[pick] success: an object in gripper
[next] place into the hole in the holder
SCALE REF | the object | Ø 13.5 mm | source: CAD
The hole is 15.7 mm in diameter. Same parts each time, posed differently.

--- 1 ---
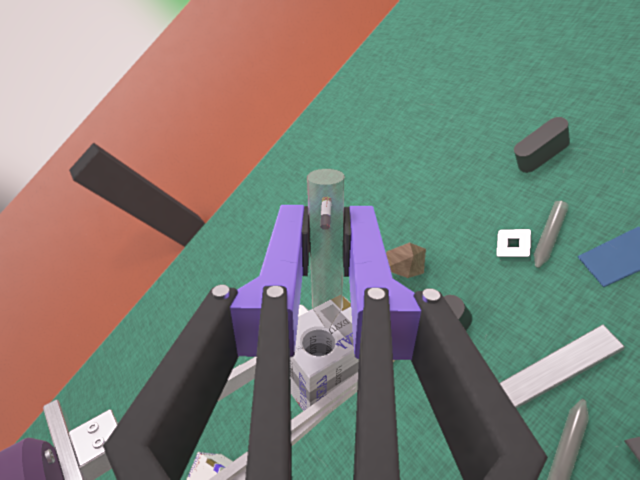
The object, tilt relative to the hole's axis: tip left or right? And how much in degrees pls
Right, 1 degree

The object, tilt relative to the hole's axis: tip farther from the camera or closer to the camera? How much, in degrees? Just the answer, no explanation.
Closer, 4 degrees

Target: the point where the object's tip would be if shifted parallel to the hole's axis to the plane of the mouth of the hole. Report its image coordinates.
x=327, y=336

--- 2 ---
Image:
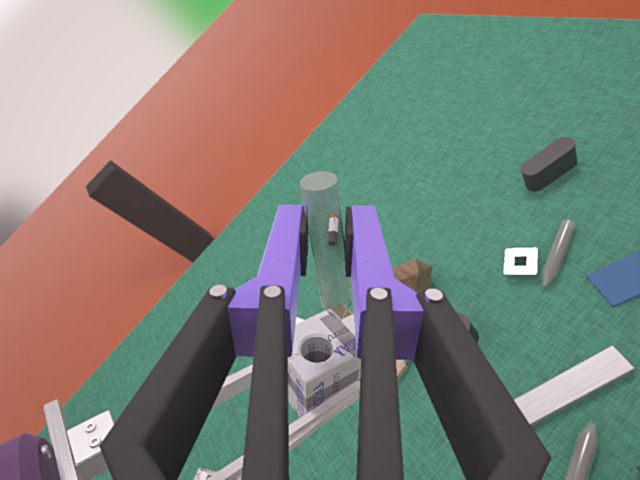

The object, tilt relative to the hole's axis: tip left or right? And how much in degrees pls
Right, 7 degrees

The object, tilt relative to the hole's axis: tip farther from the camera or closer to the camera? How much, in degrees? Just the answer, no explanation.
Farther, 4 degrees

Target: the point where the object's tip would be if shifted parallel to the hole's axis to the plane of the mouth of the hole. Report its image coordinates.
x=338, y=335

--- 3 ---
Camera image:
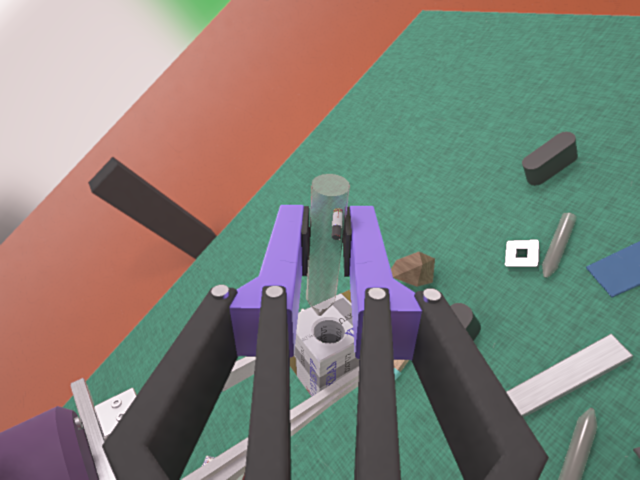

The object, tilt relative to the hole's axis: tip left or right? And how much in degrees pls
Left, 3 degrees

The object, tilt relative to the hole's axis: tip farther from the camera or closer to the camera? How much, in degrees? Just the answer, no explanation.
Farther, 8 degrees

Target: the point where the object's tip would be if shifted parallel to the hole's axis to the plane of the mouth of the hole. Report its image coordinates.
x=319, y=329

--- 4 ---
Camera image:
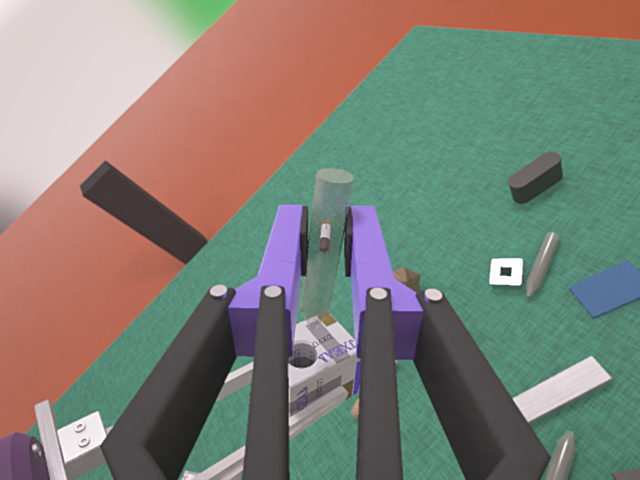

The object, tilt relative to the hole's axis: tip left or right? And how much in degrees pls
Left, 5 degrees

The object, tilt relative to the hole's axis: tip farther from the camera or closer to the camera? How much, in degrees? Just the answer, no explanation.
Closer, 2 degrees

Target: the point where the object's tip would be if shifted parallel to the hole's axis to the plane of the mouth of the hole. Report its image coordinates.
x=311, y=356

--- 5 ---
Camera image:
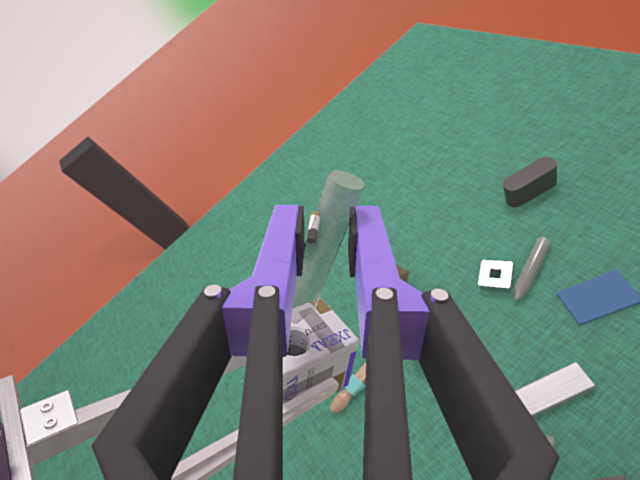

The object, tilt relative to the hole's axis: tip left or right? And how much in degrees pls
Left, 10 degrees

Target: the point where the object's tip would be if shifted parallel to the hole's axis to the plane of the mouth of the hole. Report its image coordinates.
x=293, y=331

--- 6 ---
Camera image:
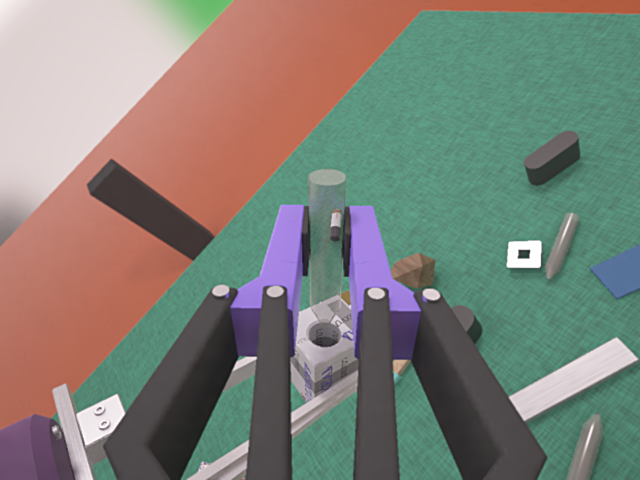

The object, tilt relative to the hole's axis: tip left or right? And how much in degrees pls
0 degrees

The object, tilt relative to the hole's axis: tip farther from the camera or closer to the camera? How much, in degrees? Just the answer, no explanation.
0 degrees

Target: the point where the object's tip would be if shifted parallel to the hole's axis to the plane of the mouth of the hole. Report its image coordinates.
x=324, y=332

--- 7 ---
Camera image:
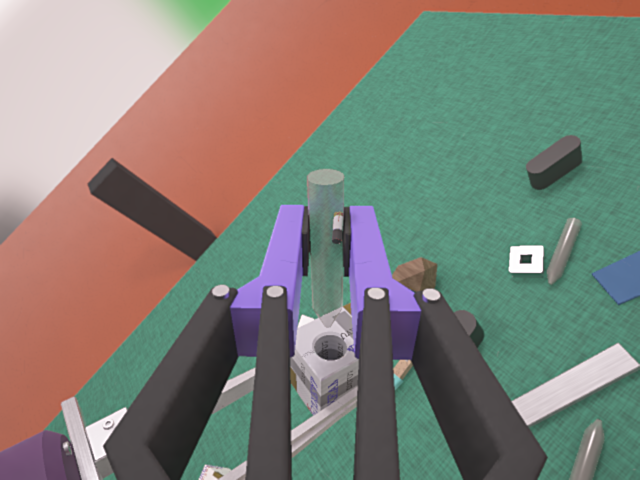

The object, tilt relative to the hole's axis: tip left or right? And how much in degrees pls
Right, 2 degrees

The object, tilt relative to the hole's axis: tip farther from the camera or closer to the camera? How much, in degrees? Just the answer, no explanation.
Closer, 1 degree

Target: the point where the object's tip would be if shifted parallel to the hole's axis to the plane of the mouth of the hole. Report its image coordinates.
x=327, y=342

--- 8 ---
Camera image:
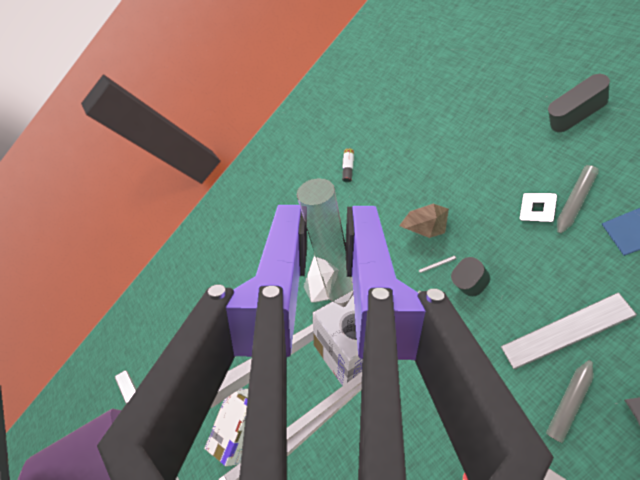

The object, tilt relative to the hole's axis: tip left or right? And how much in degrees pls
Right, 10 degrees

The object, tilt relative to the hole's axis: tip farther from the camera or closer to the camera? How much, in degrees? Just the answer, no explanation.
Farther, 3 degrees

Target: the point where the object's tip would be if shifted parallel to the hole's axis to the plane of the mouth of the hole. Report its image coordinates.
x=342, y=321
